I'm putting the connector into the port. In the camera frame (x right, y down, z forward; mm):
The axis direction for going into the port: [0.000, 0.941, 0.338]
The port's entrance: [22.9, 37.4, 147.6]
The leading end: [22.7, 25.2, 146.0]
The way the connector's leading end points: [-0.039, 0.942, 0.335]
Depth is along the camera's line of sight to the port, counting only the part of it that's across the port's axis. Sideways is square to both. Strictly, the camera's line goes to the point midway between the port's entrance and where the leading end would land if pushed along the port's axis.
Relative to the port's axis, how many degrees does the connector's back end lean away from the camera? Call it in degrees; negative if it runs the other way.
1

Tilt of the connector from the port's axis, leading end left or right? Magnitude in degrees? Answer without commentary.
Left, 2°

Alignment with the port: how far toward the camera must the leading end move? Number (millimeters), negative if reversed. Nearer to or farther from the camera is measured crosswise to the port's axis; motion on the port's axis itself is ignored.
2.6

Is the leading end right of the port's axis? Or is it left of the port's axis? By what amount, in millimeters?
Left, 0.7 mm
